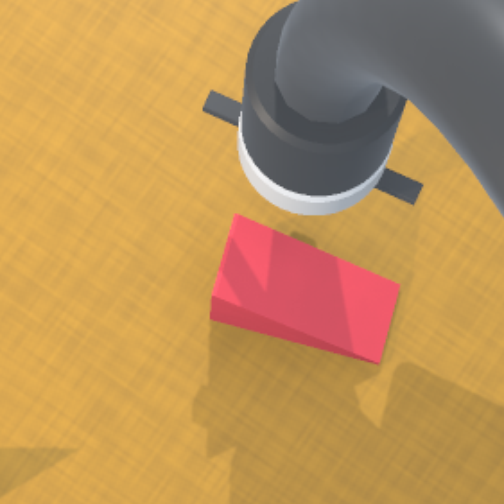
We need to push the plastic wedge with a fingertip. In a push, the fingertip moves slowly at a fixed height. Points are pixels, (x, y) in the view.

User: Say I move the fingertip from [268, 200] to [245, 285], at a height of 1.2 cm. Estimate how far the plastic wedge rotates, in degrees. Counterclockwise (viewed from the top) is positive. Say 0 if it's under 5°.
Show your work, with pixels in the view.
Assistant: In the view, it goes mostly down.
The center of mass is at [282, 287].
The push's line passes left of the center of mass.
Pushing down, left of the center of mass, turns it counterclockwise.
Answer: 29
